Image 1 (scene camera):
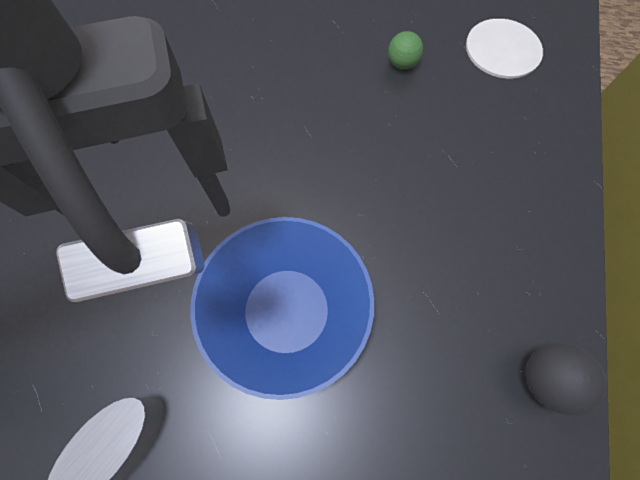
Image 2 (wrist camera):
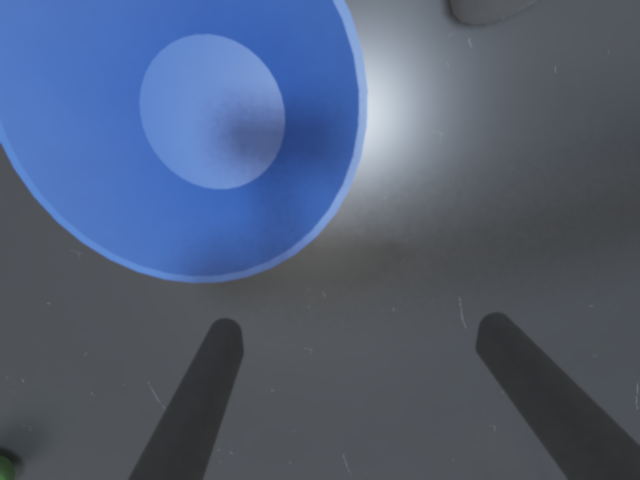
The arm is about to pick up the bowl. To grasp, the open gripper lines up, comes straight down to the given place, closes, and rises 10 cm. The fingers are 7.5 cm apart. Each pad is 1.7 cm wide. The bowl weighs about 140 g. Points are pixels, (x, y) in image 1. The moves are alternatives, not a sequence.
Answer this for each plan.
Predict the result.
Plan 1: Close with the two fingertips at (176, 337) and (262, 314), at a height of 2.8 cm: It swings in the fingers, since they grip too far from its center of mass.
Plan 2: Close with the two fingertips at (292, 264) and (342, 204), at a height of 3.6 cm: It swings in the fingers, since they grip too far from its center of mass.
